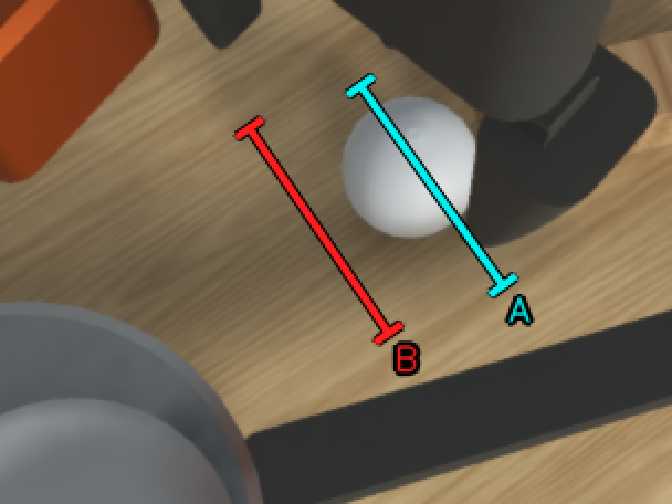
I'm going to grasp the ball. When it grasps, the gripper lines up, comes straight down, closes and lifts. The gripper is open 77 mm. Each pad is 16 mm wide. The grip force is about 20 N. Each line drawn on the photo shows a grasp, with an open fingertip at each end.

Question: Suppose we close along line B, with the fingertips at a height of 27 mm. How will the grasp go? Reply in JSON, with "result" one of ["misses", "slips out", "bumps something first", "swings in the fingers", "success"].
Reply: {"result": "misses"}
